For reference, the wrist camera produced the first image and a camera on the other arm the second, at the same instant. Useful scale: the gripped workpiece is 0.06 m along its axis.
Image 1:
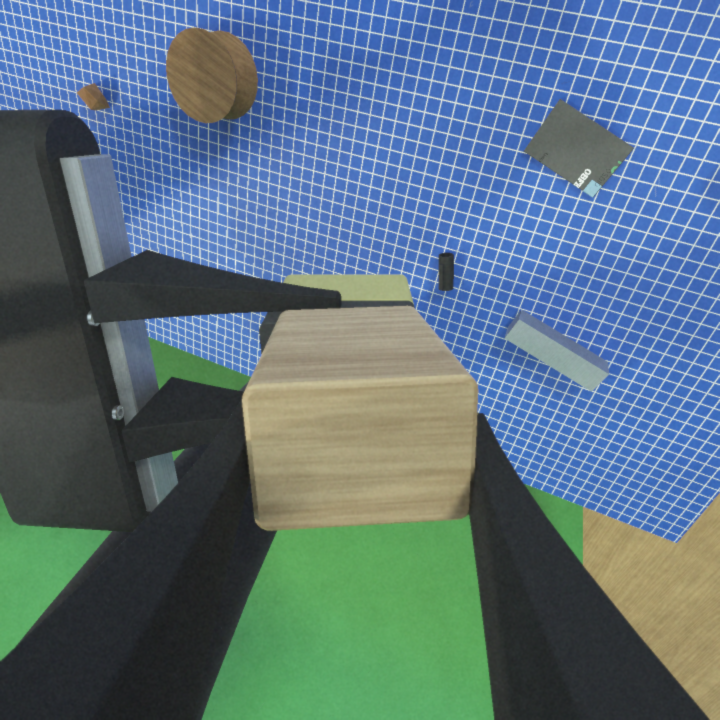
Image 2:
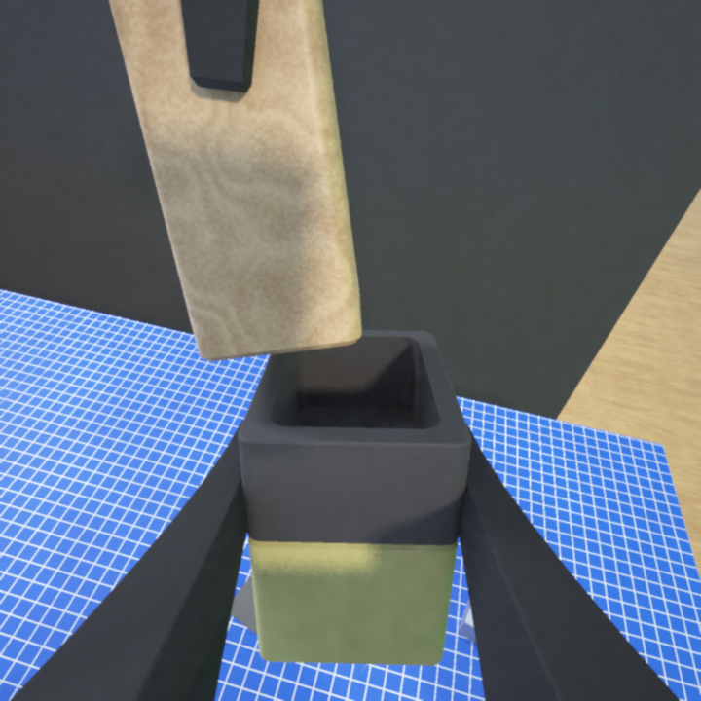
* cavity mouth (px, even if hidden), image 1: [340, 378]
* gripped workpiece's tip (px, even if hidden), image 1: [349, 354]
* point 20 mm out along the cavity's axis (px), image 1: [337, 413]
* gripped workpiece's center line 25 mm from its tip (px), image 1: [353, 385]
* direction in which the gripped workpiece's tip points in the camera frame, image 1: [-0.06, -0.29, 0.95]
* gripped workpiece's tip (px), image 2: [292, 322]
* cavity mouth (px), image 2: [355, 373]
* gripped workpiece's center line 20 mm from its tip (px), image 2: [273, 217]
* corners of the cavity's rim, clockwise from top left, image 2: [295, 334], [416, 336], [443, 429], [266, 426]
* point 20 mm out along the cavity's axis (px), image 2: [357, 273]
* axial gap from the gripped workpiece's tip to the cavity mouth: 9.3 mm
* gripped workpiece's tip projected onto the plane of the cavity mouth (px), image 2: [294, 365]
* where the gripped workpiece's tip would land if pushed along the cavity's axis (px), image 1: [350, 341]
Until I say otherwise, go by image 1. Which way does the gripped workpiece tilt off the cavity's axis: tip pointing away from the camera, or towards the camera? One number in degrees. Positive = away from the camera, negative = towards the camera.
9
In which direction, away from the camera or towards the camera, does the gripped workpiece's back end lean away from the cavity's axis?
towards
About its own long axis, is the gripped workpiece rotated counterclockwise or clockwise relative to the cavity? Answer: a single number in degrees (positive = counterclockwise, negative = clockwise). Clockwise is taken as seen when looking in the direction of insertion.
1
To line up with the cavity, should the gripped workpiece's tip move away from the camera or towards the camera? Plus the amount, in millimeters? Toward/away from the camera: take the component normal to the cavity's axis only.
12.7 mm away
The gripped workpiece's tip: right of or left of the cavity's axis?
right
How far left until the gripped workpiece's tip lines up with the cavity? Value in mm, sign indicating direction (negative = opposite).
2.0
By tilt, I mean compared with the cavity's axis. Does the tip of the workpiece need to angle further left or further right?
Further right
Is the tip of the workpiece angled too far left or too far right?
Too far left
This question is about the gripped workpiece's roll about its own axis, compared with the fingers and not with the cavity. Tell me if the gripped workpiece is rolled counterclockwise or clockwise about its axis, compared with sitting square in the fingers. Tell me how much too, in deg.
4° counterclockwise
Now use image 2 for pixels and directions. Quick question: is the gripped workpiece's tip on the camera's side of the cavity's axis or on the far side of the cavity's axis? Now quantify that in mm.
4.1 mm to the far side
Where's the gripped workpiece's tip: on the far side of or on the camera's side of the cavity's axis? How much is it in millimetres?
4.1 mm to the far side
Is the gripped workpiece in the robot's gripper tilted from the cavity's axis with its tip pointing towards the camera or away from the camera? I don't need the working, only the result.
towards
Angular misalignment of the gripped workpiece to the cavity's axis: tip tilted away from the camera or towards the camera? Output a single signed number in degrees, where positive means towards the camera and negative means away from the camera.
5
